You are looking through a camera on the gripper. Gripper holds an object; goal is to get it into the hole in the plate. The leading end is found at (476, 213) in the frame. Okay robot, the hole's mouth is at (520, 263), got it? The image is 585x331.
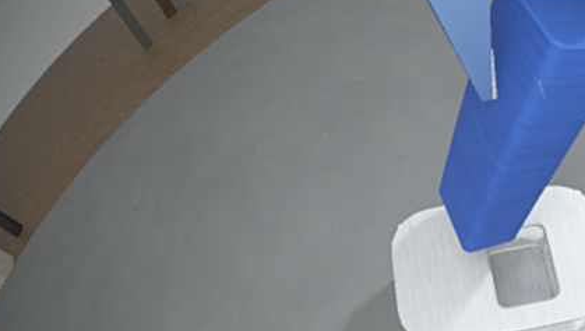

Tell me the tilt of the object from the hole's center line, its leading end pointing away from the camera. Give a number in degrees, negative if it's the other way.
-1

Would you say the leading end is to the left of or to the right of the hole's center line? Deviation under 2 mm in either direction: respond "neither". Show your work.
Leading end at (476, 213), hole at (520, 263)
Gap along the axis ≈ 8.3 mm
Pushed straight in, it lands at (478, 223)
Its miss has a component of 36.7 px to the left
Scale that way ≈ 2.46 px/mm
Offset = 36.7 / 2.46 = 14.9 mm
Answer: left

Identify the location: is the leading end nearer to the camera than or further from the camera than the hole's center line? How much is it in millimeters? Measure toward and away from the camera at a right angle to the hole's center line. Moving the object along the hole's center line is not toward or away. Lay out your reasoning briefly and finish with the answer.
Leading end at (476, 213), hole at (520, 263)
Gap along the axis ≈ 8.3 mm
Pushed straight in, it lands at (478, 223)
Its miss has a component of 45.8 px further from the camera
Scale that way ≈ 2.23 px/mm
Offset = 45.8 / 2.23 = 20.5 mm
Answer: further, 20.5 mm

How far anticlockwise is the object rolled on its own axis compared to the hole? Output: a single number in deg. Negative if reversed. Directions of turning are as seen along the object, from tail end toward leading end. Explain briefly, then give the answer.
Across its leading end, its midline runs from (451, 220) to (500, 207)
Matched to the hole, that would run from (449, 214) to (502, 212)
So it's rolled about 13° anticlockwise
Answer: 13

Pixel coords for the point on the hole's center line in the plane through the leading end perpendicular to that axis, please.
(520, 255)
